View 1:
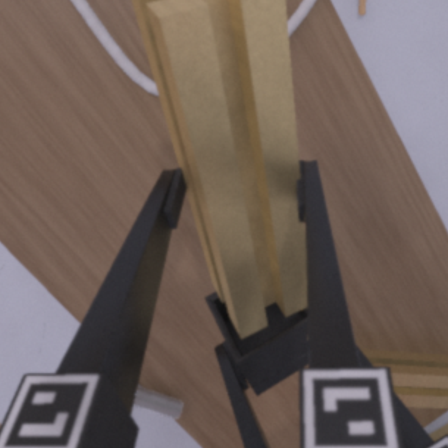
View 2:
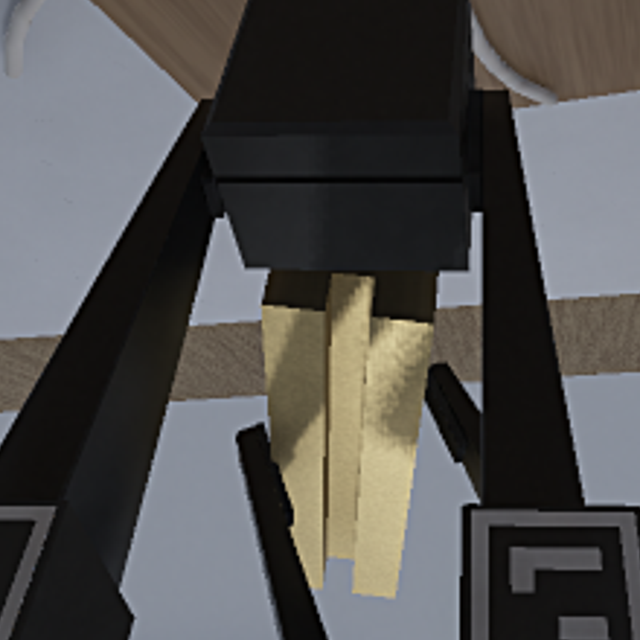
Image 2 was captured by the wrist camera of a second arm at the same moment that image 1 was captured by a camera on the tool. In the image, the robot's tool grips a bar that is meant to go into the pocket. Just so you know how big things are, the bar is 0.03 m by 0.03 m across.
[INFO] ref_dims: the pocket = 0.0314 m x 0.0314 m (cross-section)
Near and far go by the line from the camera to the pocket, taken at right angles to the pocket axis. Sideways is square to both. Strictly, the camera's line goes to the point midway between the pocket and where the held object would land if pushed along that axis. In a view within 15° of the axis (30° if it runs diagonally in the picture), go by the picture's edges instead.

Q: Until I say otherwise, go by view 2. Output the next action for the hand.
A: Tilt the bar's back end 9 degrees right, pivoting on its tip. Move the bar 3.8 mm right and 3.2 mm away from the camera. Then push it straight in.
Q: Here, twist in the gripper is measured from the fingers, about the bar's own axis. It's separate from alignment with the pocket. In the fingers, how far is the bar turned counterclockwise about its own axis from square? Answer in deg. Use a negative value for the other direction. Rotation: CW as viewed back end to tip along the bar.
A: +28
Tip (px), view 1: (260, 294)
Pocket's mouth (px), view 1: (257, 306)
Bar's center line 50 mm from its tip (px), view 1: (242, 202)
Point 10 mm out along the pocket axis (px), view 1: (251, 293)
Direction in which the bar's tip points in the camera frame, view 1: [0.11, 0.76, 0.64]
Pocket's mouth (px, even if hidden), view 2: (368, 186)
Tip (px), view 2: (358, 246)
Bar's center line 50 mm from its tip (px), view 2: (351, 391)
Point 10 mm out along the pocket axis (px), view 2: (375, 223)
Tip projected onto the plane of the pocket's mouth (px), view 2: (350, 203)
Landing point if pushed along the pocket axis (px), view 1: (267, 309)
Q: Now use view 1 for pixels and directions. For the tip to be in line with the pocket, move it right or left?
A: Left
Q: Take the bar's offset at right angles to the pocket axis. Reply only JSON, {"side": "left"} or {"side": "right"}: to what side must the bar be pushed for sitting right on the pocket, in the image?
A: {"side": "left"}
